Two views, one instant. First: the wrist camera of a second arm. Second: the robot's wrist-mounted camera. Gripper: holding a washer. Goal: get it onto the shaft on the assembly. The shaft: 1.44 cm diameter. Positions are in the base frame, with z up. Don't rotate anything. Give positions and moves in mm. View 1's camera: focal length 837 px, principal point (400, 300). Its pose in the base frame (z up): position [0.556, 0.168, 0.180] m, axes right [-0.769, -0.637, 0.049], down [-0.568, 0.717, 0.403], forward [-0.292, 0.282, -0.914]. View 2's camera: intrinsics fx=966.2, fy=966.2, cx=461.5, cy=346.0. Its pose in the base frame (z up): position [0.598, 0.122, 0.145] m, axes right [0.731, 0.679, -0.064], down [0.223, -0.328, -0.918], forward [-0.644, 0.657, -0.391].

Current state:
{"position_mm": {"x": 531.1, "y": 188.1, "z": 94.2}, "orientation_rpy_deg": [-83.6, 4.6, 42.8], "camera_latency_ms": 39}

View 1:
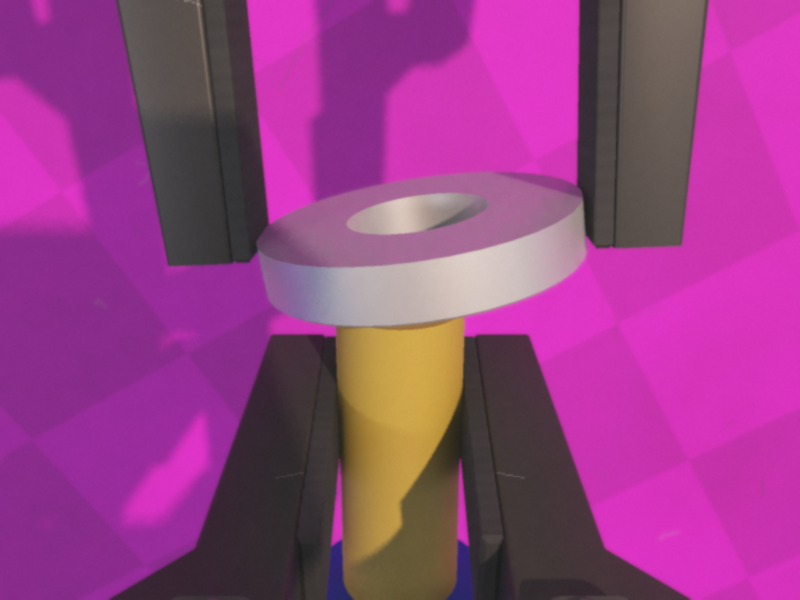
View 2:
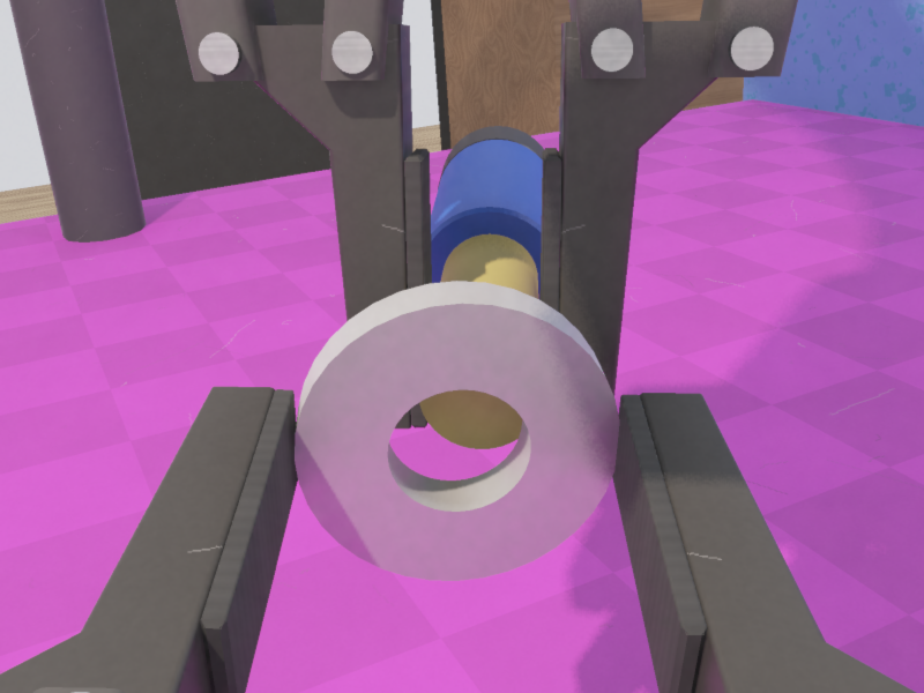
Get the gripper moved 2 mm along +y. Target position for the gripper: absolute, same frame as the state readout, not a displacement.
{"x": 531.1, "y": 190.1, "z": 94.2}
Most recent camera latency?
39 ms
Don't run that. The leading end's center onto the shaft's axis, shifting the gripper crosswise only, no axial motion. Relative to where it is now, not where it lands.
{"x": 2.2, "y": 1.8, "z": 1.2}
